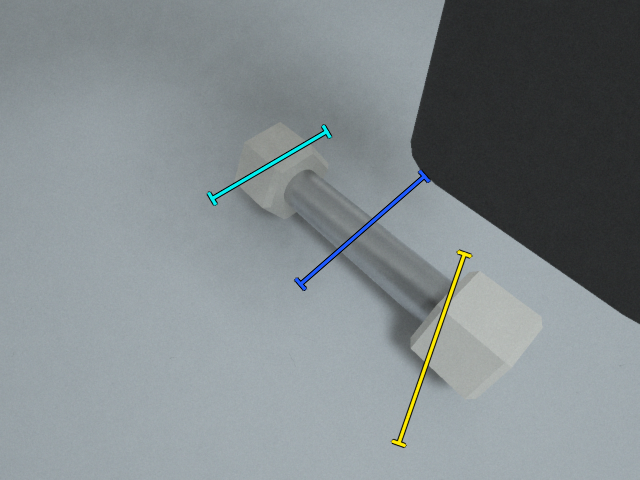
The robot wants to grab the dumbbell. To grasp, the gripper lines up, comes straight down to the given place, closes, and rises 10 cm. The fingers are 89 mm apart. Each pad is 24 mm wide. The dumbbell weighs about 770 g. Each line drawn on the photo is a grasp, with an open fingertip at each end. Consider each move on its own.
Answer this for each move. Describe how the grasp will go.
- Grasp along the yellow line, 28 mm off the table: It slips out of the fingers as they lift.
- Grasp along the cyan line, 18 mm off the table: It swings in the fingers, since they grip too far from its center of mass.
